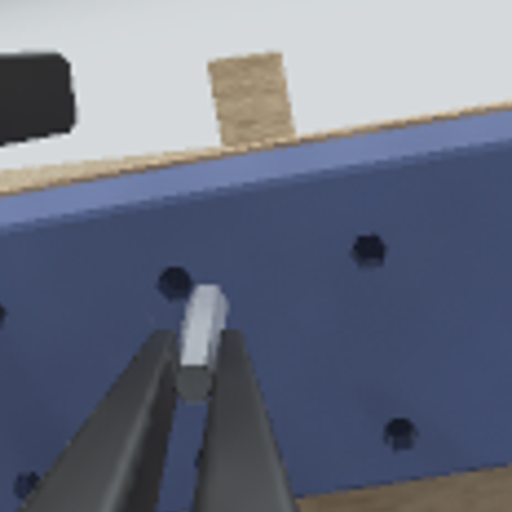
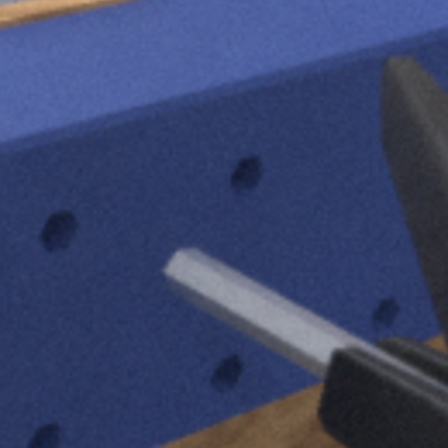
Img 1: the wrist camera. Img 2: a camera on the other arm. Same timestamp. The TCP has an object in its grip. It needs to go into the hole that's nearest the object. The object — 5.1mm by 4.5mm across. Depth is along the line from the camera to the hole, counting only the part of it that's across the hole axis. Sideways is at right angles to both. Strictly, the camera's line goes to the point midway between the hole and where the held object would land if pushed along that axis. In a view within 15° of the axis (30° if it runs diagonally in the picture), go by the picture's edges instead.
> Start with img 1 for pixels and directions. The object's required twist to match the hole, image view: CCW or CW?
CCW

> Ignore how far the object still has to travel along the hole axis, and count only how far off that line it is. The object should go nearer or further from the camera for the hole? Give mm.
Further, 3.5 mm.

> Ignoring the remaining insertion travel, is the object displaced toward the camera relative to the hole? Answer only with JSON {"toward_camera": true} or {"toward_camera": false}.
{"toward_camera": true}

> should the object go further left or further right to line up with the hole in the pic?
further left

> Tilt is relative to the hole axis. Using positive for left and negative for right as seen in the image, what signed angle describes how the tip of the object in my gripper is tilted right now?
3°

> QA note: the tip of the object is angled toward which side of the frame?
Left

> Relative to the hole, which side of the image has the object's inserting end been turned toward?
Left

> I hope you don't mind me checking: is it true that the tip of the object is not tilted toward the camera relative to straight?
Yes
